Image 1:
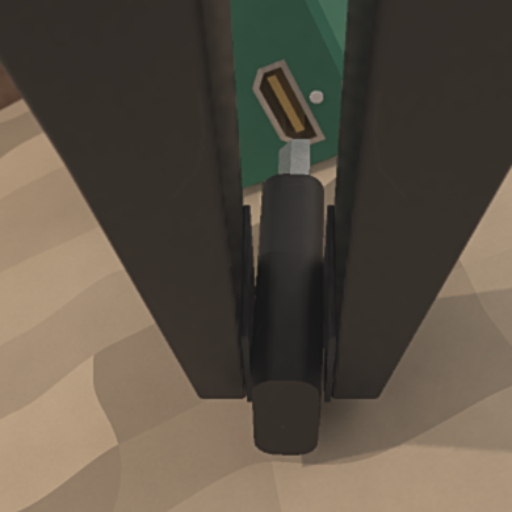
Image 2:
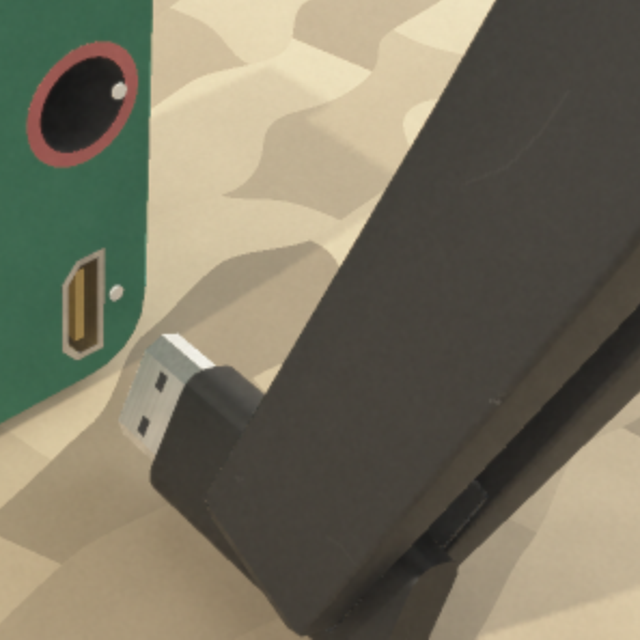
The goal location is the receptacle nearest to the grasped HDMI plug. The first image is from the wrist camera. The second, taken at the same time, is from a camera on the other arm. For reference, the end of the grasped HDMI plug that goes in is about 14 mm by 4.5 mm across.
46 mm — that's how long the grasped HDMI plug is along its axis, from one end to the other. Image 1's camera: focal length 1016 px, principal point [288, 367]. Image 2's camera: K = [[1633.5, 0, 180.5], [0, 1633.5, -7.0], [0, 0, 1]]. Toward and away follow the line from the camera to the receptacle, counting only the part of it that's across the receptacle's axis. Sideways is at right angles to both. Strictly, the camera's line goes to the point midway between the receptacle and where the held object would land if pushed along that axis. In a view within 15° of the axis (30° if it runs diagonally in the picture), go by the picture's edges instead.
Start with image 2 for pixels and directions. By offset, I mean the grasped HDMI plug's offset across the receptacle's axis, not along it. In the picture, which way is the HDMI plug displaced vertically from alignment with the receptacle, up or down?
Down

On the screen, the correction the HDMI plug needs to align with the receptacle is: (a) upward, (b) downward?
(a) upward

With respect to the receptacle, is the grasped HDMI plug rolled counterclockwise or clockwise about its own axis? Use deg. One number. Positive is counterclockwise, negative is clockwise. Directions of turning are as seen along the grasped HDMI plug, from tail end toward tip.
-24

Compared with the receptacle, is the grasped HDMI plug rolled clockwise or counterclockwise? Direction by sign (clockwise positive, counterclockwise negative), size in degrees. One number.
24

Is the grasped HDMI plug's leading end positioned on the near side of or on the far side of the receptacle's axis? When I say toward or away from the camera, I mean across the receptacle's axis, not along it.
far side

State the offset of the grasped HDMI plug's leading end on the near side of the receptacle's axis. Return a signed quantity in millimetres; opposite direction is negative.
-3
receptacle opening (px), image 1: [286, 107]
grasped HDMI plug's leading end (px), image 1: [294, 175]
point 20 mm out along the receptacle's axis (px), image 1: [284, 192]
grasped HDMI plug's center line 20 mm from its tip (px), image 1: [291, 270]
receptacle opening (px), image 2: [83, 308]
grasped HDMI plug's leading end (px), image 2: [143, 382]
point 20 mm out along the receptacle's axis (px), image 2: [185, 395]
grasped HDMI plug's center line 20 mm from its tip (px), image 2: [251, 479]
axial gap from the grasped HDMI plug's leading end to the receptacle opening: 12 mm
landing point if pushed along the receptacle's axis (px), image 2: [82, 330]
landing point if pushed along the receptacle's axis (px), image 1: [295, 124]

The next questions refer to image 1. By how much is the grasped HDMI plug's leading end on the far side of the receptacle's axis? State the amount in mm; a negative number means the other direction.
3

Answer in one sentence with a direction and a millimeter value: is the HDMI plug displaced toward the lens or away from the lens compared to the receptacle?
It is displaced 3 mm away from the lens.
